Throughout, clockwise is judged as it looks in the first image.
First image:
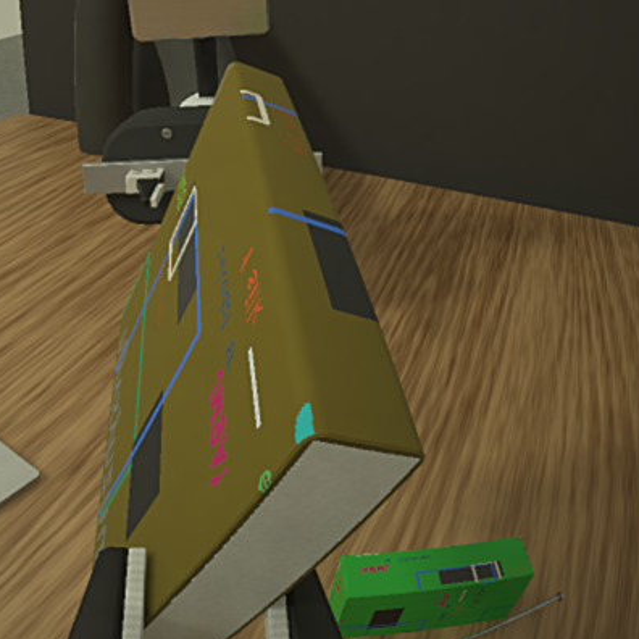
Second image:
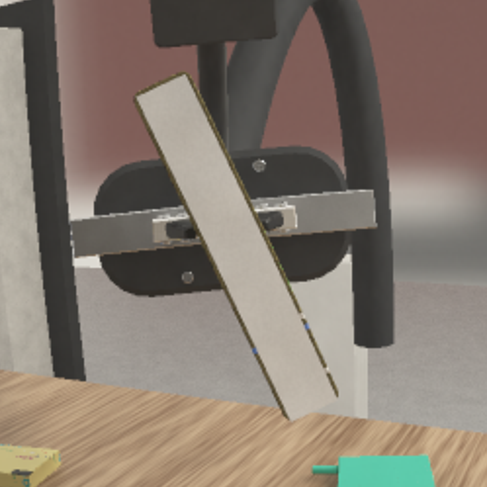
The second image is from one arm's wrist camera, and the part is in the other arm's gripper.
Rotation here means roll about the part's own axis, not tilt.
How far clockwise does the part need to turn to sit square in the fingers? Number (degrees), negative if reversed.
-20

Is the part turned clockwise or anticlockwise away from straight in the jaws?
Clockwise
